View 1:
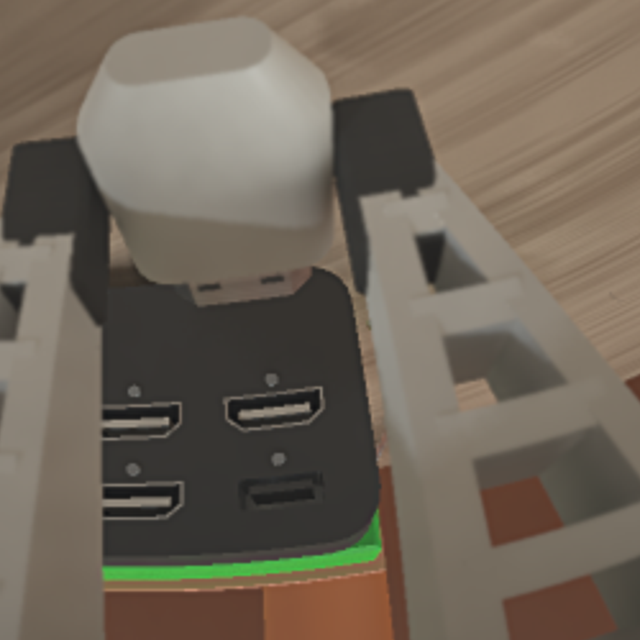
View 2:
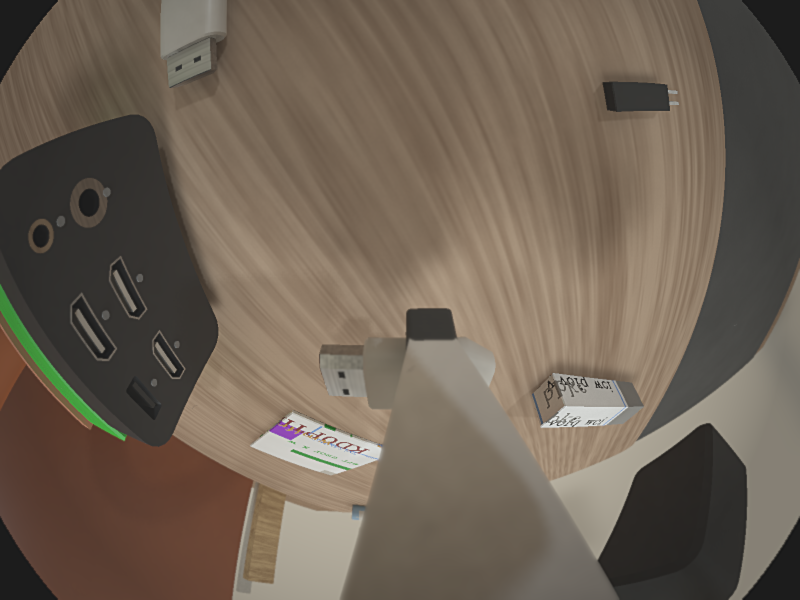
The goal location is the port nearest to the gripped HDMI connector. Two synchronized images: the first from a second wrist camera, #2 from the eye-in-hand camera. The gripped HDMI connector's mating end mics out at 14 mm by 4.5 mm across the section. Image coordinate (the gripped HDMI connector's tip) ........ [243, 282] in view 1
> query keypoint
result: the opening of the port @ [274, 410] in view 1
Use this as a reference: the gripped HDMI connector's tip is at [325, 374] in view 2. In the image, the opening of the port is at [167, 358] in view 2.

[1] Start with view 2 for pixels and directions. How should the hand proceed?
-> It's lined up and straight, so guide it straight in.
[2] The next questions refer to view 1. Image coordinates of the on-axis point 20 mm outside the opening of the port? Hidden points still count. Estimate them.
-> [264, 369]
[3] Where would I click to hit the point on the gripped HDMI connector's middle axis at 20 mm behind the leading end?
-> [217, 174]
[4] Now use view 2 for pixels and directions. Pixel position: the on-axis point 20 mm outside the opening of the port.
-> [221, 365]
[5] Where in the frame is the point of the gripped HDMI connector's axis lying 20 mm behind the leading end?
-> [420, 375]
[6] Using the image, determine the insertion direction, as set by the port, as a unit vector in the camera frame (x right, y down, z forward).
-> [-1.00, 0.00, 0.00]
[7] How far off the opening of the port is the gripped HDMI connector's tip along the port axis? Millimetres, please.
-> 47.1 mm
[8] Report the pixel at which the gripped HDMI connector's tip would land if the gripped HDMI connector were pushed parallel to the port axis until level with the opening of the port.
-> [167, 358]
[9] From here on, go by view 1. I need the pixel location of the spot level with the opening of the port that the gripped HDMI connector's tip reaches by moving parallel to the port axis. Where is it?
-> [275, 410]
